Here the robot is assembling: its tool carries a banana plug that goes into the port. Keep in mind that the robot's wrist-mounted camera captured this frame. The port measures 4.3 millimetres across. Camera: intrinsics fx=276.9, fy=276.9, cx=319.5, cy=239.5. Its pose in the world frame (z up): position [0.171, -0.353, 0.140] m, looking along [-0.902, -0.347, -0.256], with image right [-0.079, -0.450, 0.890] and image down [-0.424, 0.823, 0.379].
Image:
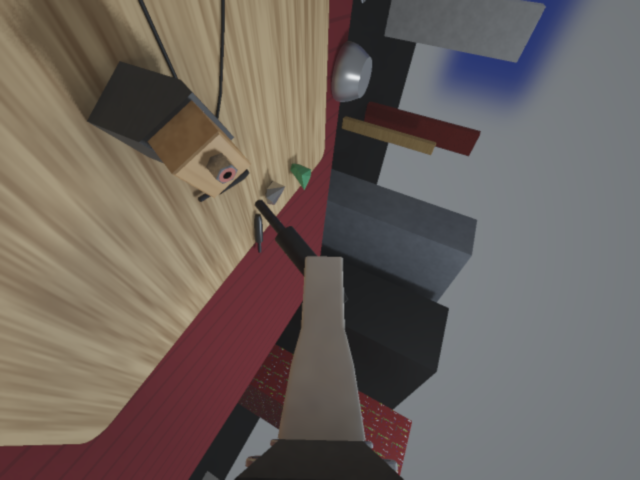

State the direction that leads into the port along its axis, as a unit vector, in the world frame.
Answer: [0.12, -0.40, -0.91]
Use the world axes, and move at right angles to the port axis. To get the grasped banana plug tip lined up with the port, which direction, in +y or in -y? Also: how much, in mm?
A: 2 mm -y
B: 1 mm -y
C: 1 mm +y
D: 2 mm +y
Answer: D
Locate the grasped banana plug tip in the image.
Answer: (257, 201)
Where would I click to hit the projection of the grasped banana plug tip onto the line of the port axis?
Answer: (252, 205)
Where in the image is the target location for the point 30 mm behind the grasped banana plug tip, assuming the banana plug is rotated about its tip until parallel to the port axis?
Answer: (303, 256)
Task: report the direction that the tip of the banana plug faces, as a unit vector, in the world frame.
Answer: [0.12, -0.41, -0.90]
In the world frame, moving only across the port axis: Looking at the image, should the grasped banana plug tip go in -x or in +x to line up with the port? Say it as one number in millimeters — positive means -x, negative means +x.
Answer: 0
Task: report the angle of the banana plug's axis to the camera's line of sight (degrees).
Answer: 60 degrees
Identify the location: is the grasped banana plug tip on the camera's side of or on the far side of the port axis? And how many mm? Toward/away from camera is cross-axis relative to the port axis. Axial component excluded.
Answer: far side, 1 mm
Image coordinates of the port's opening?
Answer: (227, 175)
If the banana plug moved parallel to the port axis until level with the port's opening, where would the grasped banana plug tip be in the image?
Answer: (233, 172)
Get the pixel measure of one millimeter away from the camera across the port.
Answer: 1.5
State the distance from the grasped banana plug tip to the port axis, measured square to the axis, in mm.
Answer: 3 mm
